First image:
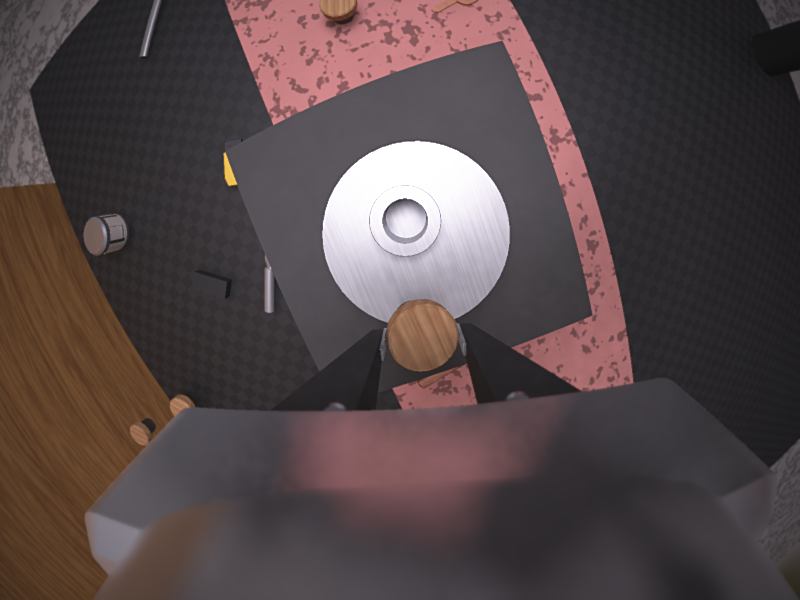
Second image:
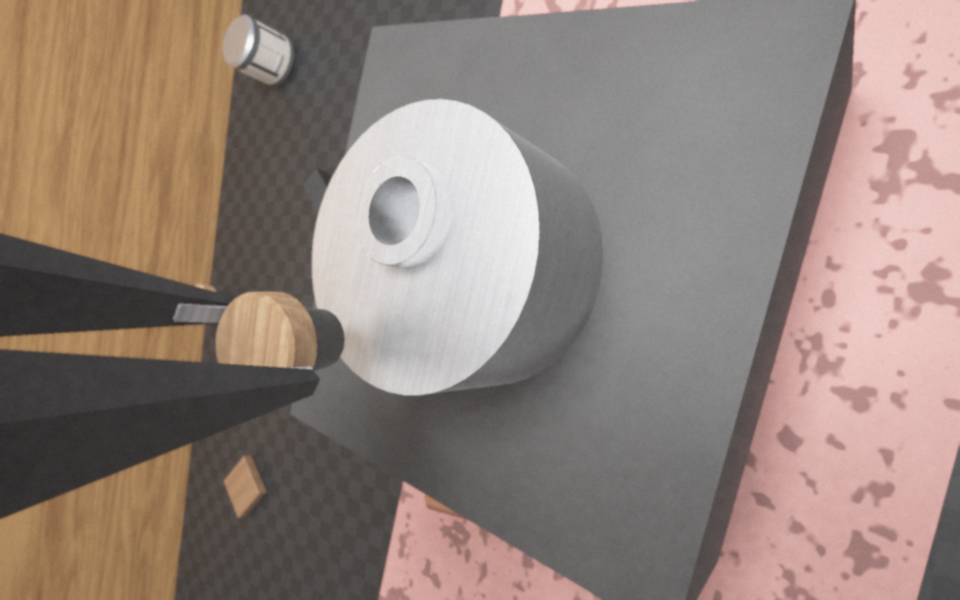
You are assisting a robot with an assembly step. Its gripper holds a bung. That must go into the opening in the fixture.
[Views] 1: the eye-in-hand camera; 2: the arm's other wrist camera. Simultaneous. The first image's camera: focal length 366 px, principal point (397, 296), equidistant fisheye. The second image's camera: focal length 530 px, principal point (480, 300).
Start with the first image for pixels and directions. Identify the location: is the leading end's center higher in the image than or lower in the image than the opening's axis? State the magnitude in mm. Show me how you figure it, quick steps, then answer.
Leading end at (412, 319), opening at (405, 221)
Gap along the axis ≈ 5.2 mm
Pushed straight in, it lands at (412, 315)
Its miss has a component of 94.5 px down in the image
Scale that way ≈ 2.32 px/mm
Offset = 94.5 / 2.32 = 40.7 mm
Final answer: lower, 40.7 mm
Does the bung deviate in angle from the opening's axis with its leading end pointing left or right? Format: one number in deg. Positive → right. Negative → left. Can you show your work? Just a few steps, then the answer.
Leading end at (412, 319)
20 mm back along its center line: (422, 335)
If it were straight, that would be at (412, 336)
The difference has a component of 9.4 px right
At about 2.68 px/mm, that's 9.4 / 2.68 = 3.5 mm
Its back end leans asin(3.5 / 20) = 10° that way, so its leading end points left
Final answer: -10
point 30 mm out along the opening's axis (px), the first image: (403, 226)
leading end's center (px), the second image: (321, 338)
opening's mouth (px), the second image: (393, 210)
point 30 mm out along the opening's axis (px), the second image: (300, 183)
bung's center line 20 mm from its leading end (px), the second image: (265, 345)
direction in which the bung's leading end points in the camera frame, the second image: [0.43, -0.02, 0.90]
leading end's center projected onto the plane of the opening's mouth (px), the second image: (336, 338)
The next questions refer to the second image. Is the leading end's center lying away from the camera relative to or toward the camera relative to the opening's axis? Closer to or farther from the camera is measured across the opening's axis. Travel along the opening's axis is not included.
away
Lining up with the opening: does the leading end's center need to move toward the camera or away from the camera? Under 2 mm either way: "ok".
toward
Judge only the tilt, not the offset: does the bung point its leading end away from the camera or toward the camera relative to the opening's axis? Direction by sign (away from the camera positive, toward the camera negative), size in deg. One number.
9
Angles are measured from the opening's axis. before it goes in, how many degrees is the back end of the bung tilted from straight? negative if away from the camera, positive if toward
+9°
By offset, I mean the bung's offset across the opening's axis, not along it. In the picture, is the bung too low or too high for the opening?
It's too low in the picture.
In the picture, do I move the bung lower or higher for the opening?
Move it higher in the picture.
